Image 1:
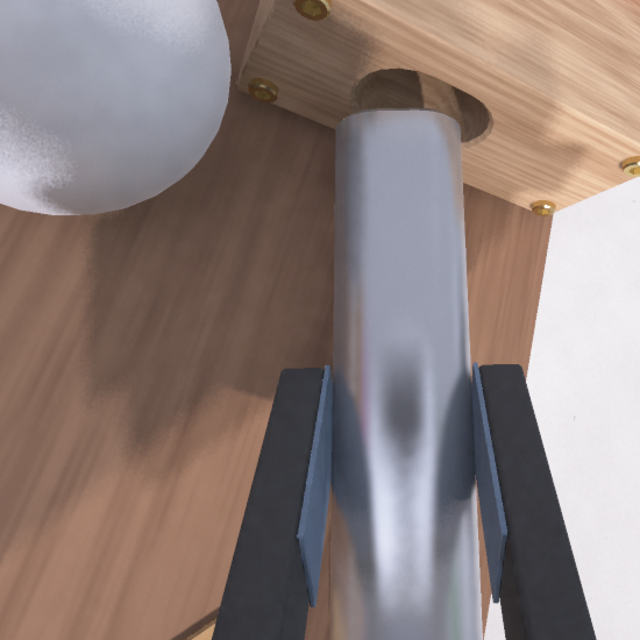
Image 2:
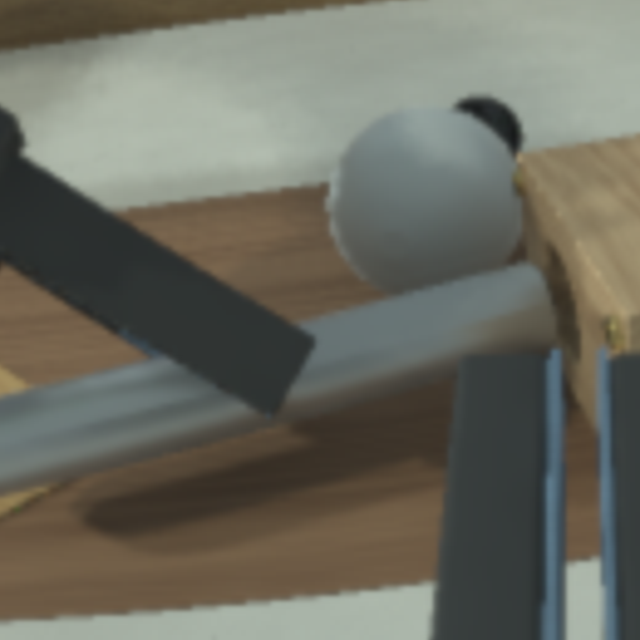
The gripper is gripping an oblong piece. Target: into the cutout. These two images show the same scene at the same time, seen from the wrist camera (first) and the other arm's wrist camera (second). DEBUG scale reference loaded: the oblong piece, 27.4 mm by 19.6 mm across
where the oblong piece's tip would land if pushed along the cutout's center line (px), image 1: (401, 110)

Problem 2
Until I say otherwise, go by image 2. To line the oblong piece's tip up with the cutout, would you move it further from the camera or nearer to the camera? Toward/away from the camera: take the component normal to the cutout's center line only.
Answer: nearer

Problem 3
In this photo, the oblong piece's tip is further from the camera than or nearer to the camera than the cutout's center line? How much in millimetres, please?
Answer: further, 5 mm
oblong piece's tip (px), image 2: (536, 306)
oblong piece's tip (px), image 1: (398, 127)
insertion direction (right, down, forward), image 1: [0.15, -0.94, 0.32]
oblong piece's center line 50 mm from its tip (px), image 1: (401, 356)

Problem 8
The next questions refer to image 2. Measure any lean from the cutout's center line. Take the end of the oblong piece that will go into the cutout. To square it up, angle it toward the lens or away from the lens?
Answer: Toward the lens

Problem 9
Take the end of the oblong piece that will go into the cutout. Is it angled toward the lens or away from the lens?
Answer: Away from the lens
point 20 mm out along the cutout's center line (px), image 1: (408, 194)
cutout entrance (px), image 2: (561, 302)
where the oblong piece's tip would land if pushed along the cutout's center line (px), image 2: (557, 302)
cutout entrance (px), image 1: (421, 113)
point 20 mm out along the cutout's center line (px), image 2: (470, 319)
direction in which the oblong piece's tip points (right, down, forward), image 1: [-0.02, -0.97, 0.24]
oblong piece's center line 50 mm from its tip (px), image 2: (318, 366)

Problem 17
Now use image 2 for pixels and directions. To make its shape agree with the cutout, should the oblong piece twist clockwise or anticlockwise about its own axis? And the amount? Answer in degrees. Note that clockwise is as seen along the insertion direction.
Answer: clockwise, 29°

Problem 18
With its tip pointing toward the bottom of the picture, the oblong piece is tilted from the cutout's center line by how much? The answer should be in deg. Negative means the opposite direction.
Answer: -5

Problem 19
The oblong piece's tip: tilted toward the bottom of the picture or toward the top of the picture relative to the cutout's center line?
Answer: up
